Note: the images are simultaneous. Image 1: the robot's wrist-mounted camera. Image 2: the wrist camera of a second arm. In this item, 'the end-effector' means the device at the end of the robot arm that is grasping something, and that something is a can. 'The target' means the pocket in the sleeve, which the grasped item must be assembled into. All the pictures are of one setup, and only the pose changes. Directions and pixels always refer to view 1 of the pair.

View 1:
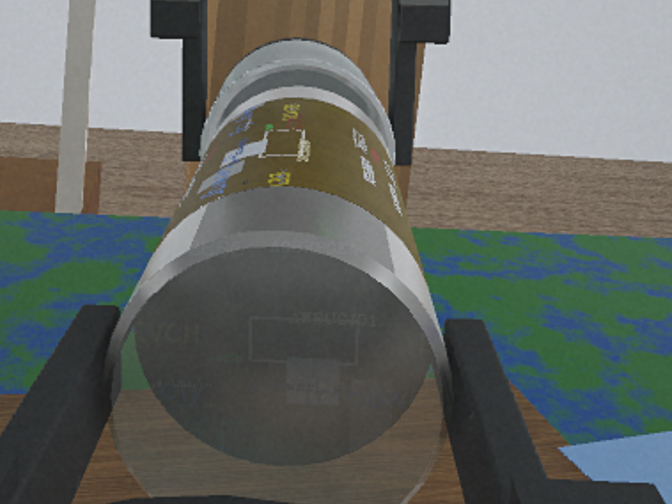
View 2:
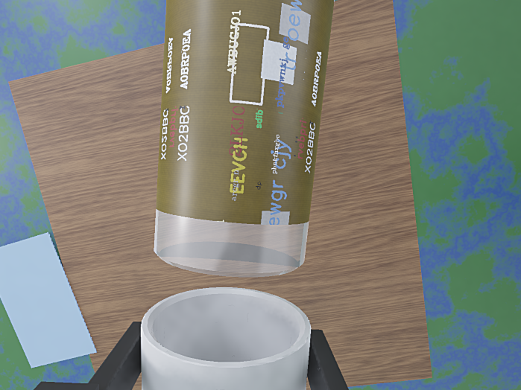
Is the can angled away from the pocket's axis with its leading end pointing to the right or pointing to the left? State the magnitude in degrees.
Right, 3°
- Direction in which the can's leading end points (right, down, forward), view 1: [0.04, -0.16, 0.99]

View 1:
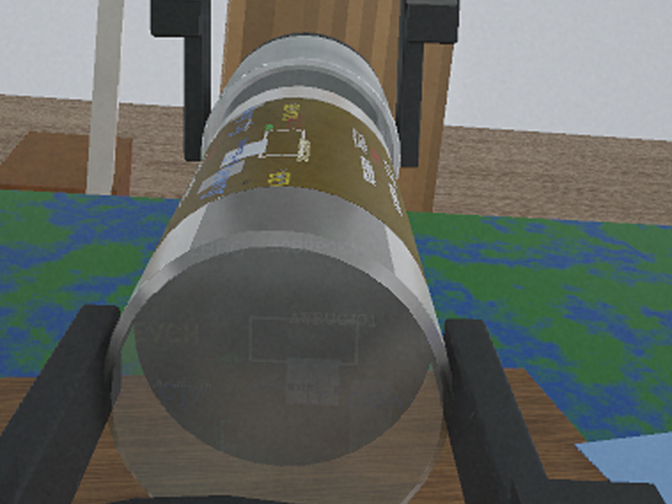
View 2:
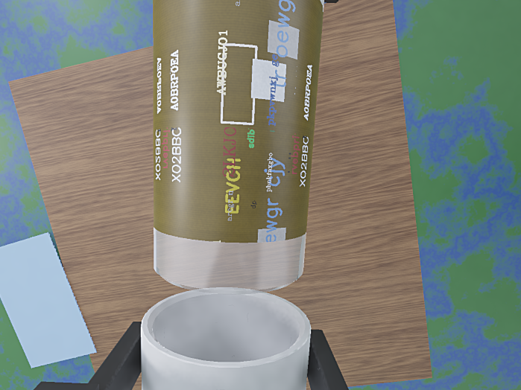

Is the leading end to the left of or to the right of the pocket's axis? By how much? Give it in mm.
0.0 mm

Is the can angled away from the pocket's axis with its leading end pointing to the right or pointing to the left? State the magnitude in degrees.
0°
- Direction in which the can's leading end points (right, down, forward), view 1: [0.04, -0.16, 0.99]

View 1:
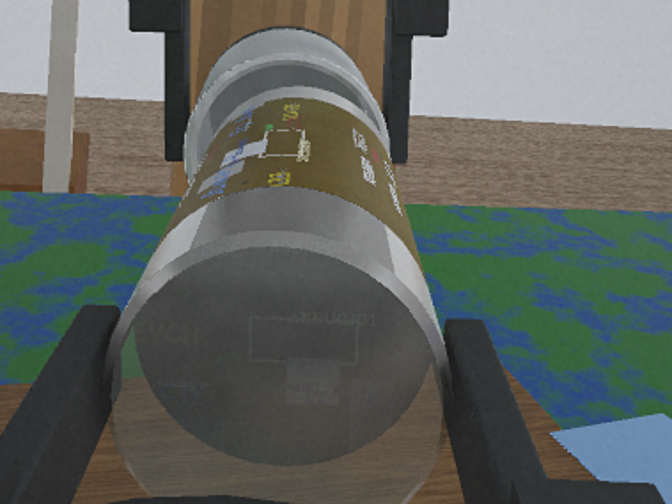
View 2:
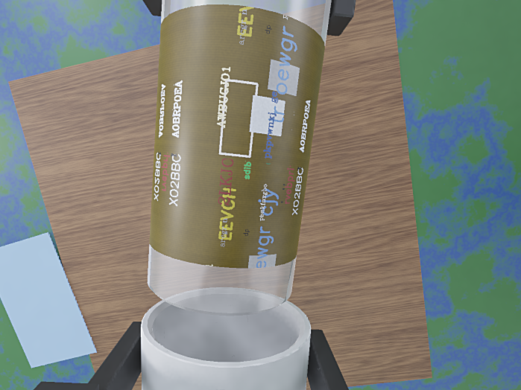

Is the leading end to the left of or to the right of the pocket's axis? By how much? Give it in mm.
Right, 3.4 mm

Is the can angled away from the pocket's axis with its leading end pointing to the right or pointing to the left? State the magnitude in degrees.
Right, 3°
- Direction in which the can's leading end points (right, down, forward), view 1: [0.04, -0.16, 0.99]
